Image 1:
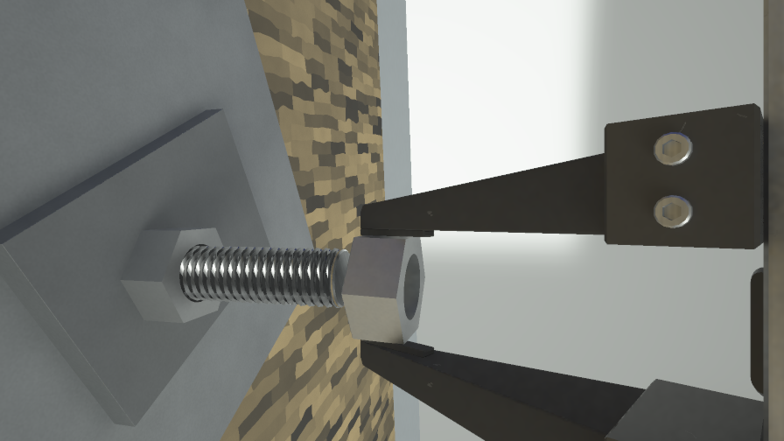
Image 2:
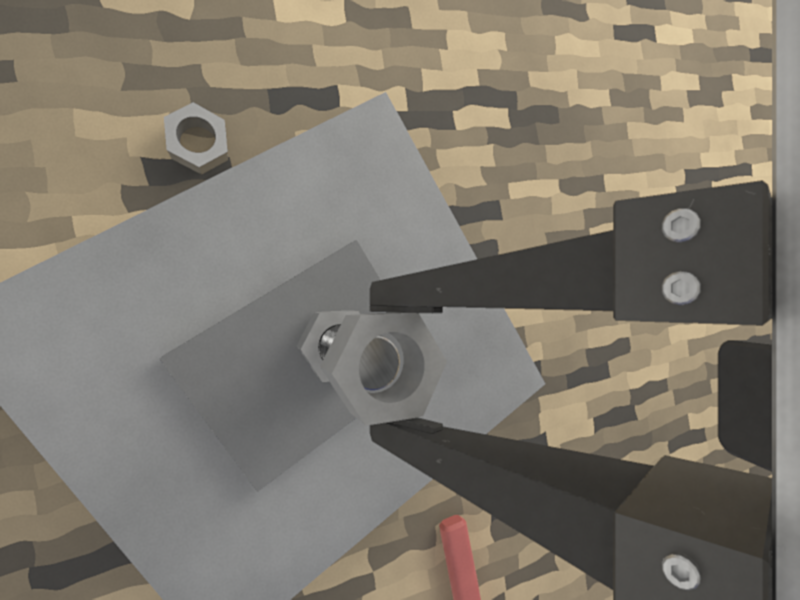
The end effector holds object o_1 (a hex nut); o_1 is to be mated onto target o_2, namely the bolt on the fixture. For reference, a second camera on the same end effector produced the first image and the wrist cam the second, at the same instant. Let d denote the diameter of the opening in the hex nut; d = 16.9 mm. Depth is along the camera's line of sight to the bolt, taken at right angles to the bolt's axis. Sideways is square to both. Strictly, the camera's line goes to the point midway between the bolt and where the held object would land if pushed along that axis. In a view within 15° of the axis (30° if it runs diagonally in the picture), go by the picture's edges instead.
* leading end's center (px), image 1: (363, 282)
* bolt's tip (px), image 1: (344, 278)
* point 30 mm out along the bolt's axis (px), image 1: (458, 282)
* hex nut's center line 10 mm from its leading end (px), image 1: (399, 285)
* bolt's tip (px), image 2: (374, 363)
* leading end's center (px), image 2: (374, 361)
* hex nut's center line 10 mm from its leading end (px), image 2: (387, 365)
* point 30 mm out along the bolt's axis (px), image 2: (414, 383)
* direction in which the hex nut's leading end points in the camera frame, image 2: [-0.38, 0.03, 0.93]
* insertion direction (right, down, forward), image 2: [-0.34, 0.00, 0.94]
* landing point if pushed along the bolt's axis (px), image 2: (369, 358)
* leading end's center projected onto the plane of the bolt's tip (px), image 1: (346, 282)

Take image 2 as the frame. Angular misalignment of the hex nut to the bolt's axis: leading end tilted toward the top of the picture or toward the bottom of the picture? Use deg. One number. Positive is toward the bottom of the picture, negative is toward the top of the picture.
2

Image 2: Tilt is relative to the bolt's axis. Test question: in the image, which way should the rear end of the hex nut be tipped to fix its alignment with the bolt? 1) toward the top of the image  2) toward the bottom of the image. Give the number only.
2

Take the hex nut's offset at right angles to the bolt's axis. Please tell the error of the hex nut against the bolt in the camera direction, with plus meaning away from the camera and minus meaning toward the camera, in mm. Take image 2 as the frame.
-1.8 mm

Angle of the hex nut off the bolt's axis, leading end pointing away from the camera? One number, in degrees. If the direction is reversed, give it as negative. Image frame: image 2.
-1
